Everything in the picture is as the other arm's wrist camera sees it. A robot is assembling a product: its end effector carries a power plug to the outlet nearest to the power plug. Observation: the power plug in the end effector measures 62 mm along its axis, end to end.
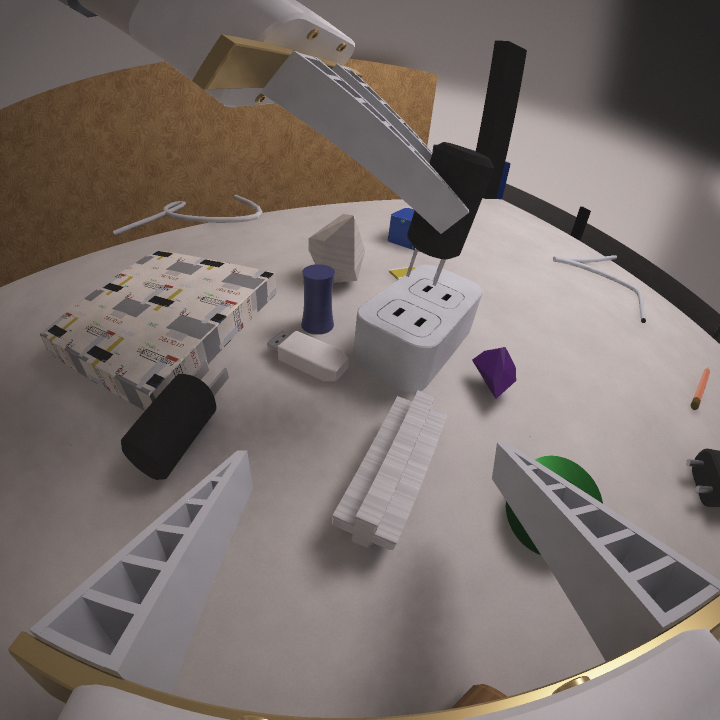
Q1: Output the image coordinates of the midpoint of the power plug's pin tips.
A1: (421, 278)
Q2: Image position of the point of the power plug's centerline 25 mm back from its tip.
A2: (438, 230)
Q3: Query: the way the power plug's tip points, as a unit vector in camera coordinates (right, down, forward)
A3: [-0.21, 0.70, 0.68]
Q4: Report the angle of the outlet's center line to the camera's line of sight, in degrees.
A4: 56.2°
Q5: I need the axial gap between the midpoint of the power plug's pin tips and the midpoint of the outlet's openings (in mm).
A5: 25 mm
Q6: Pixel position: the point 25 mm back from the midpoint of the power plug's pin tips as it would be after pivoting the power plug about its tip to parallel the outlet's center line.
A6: (431, 228)
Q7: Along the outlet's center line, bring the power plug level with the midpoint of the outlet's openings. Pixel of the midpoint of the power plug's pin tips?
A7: (412, 322)
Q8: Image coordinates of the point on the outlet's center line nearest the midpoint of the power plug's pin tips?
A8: (418, 273)
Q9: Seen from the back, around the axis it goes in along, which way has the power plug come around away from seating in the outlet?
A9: Counterclockwise
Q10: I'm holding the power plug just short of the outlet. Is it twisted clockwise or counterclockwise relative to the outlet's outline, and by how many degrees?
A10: Counterclockwise, 21.8 degrees.
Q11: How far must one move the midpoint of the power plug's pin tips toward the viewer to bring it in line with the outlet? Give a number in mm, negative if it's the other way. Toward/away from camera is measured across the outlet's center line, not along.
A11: -4
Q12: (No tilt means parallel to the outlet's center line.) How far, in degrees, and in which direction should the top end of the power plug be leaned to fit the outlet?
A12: 7.5° to the left
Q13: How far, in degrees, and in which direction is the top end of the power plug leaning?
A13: 7.5° to the right
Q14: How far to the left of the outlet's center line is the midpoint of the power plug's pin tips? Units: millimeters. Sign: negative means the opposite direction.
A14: -2
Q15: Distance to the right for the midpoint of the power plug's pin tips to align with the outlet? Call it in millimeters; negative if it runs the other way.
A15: -2
